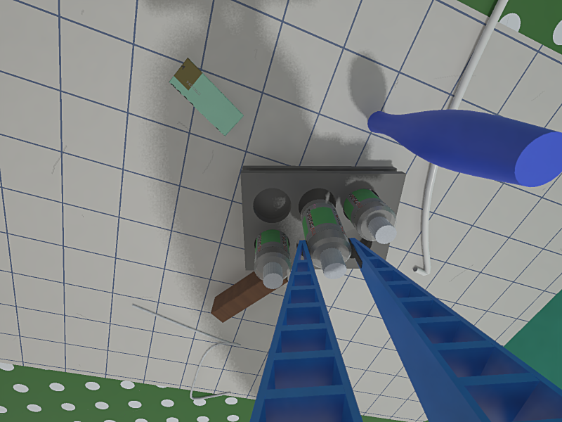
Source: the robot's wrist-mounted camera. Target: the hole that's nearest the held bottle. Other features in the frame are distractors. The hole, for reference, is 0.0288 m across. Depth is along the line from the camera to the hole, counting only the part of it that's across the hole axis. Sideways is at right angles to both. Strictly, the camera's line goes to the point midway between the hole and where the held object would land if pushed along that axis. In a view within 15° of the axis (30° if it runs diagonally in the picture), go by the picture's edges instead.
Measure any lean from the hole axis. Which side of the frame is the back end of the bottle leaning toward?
Left
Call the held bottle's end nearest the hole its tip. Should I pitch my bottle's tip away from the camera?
Yes.
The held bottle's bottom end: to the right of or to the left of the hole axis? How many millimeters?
left, 1.6 mm
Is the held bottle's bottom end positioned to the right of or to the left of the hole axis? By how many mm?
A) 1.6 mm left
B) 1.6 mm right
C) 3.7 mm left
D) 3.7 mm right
A
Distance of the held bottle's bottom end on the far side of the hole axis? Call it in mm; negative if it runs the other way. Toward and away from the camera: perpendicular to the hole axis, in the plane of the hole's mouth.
3.3
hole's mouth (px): (317, 206)
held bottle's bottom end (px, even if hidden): (317, 212)
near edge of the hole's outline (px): (310, 190)
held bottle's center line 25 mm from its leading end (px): (324, 234)
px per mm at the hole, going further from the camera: 1.2
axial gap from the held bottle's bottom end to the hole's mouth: 4.2 mm
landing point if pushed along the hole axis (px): (316, 210)
